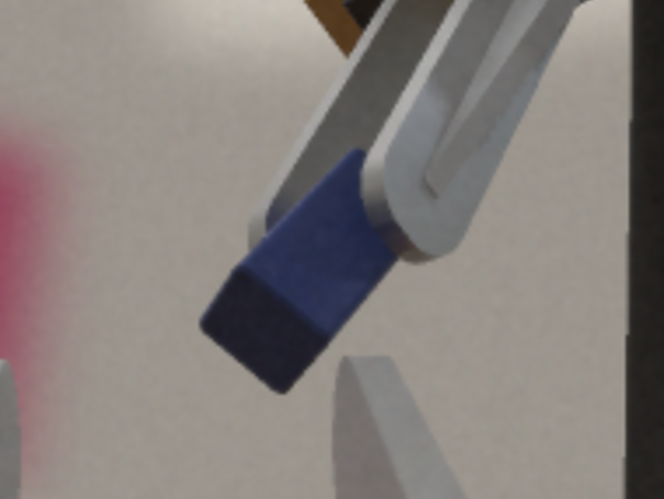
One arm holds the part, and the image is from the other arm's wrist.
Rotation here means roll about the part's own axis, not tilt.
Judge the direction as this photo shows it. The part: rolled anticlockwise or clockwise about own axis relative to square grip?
anticlockwise
